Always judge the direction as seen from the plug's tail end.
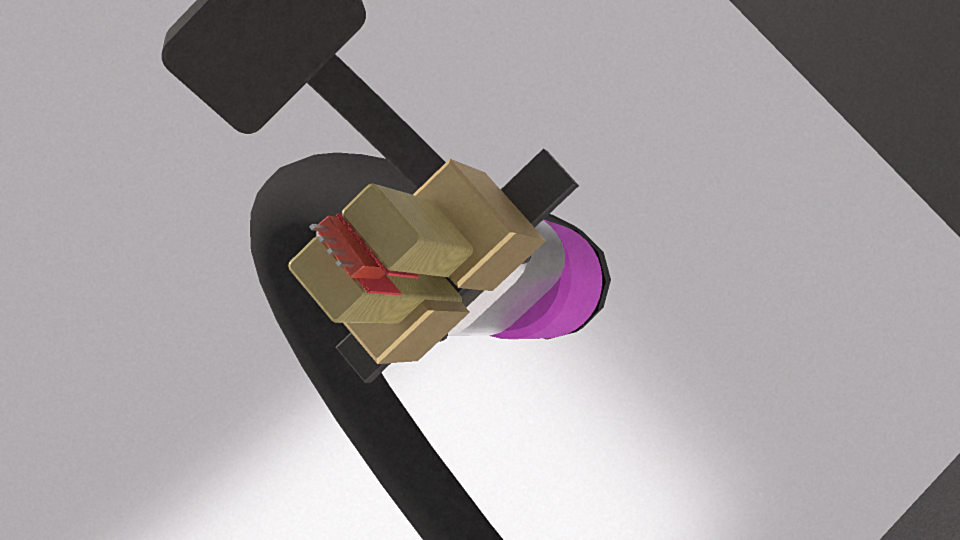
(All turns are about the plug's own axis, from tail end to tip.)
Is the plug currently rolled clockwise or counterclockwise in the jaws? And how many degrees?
4.7 degrees counterclockwise
